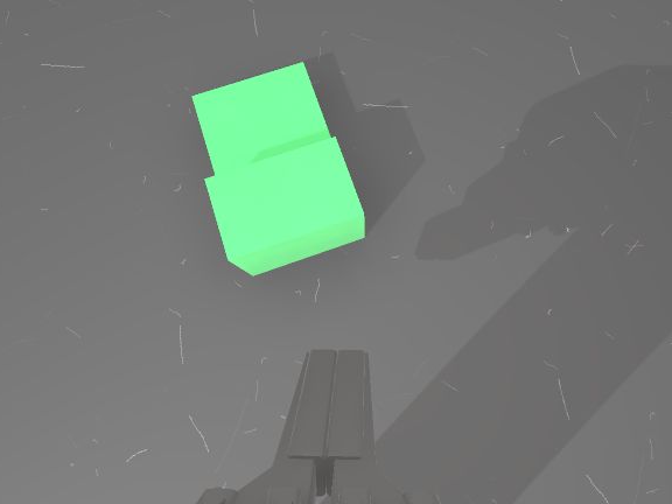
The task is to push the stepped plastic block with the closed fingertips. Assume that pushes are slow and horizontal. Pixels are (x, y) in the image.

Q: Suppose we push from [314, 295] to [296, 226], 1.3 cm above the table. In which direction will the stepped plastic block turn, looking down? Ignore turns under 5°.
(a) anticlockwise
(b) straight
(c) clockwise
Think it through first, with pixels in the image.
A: In the image, it goes mostly up.
The center of mass is at [281, 178].
The push's line passes through the center of mass.
Pushing up, through the center of mass, slides it with almost no turn.
Answer: b
